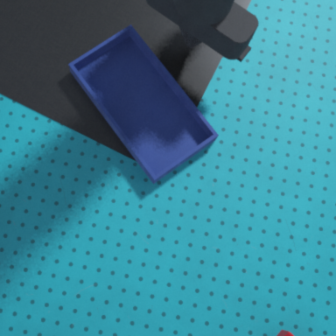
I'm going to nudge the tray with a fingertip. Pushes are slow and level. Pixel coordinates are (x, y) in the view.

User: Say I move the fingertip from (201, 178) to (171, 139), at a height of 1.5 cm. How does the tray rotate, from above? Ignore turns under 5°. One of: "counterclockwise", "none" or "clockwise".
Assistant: none
